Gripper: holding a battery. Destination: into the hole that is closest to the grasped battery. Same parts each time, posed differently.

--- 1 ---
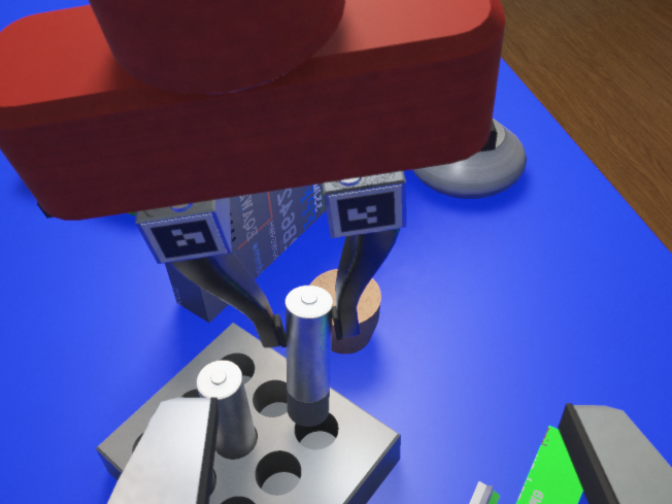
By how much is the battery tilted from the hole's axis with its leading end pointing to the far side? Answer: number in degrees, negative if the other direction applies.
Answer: -6.4
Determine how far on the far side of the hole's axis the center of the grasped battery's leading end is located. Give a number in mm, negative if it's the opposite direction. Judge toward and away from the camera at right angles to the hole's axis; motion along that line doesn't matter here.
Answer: +4
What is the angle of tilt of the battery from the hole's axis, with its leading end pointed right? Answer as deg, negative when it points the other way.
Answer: -5.3
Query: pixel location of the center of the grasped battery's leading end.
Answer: [308, 409]
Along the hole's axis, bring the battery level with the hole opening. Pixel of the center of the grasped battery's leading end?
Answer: [309, 420]

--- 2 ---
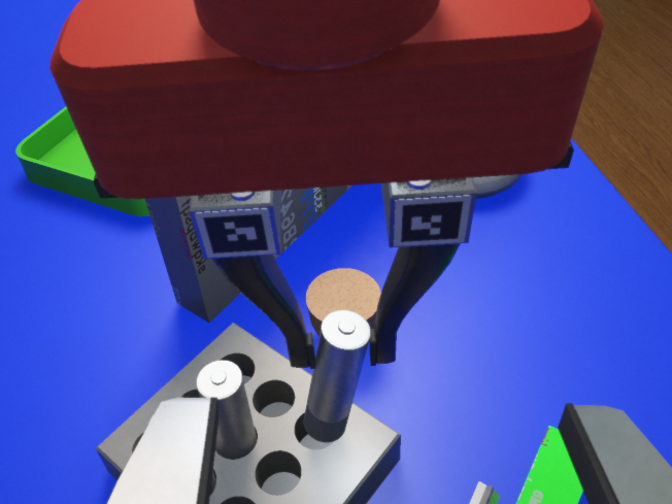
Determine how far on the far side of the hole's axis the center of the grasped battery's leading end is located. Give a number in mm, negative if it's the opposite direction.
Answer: -2
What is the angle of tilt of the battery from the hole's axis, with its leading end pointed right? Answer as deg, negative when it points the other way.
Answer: -10.4
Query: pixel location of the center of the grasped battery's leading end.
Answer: [324, 423]
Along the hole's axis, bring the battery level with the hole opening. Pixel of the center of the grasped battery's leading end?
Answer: [325, 434]
